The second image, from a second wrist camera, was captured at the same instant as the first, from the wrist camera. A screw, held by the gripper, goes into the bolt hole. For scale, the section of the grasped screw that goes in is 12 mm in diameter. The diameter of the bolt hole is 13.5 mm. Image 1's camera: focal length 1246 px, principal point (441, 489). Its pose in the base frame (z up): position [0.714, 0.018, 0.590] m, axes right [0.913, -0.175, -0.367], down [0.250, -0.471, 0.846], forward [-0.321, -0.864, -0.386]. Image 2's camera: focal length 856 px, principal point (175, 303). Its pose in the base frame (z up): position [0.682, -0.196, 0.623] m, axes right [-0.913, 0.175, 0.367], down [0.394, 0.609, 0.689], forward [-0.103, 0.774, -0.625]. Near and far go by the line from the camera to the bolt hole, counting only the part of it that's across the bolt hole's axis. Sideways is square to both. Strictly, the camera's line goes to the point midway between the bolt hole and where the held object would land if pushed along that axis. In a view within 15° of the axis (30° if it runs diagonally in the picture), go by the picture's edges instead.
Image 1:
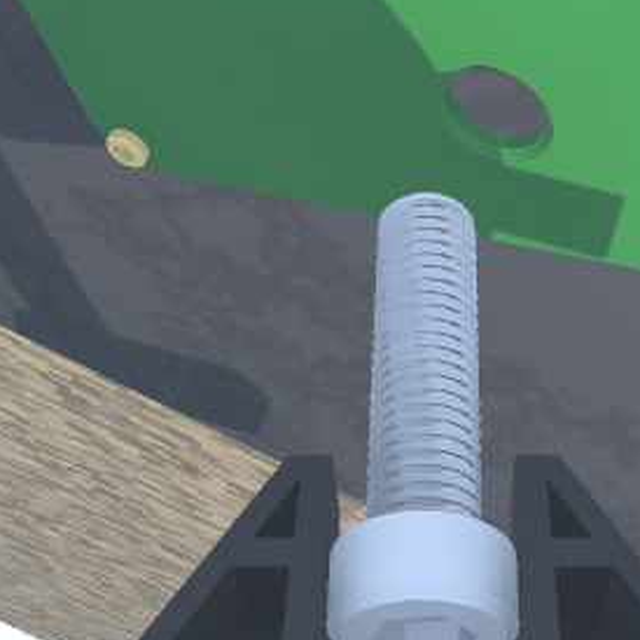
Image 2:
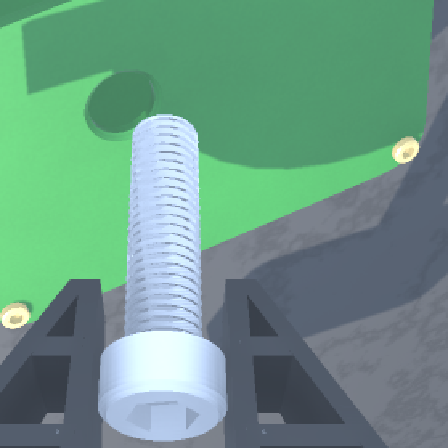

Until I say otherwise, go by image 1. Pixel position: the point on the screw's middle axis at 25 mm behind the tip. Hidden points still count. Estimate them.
(425, 392)

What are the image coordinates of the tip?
(426, 226)

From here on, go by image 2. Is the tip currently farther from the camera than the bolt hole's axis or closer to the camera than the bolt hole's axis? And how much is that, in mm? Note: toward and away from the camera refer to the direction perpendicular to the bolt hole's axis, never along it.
2.1 mm closer

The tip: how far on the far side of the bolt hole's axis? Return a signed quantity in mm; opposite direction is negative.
-2.1

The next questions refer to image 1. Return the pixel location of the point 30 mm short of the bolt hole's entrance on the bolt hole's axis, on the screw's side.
(398, 310)

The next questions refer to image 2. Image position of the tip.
(164, 136)

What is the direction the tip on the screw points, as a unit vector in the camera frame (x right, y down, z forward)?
[0.00, -0.83, 0.55]

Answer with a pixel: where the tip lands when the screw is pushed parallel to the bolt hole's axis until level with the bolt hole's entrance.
(134, 89)

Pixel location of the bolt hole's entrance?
(124, 106)

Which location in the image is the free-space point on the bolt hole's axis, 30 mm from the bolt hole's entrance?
(182, 202)

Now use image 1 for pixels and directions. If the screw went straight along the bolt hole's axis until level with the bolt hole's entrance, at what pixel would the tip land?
(474, 128)

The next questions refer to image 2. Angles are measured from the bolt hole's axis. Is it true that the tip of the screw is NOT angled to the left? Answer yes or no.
yes

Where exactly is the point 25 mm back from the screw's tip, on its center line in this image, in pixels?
(163, 249)

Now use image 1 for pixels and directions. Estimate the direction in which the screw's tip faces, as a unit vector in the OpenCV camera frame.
[0.00, -0.83, 0.55]

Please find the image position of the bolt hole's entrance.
(492, 115)

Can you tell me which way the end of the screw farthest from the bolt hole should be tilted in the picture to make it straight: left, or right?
Left

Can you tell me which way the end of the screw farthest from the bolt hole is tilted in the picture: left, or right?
Right

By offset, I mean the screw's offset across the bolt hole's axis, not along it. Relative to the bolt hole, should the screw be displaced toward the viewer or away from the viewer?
Toward the viewer
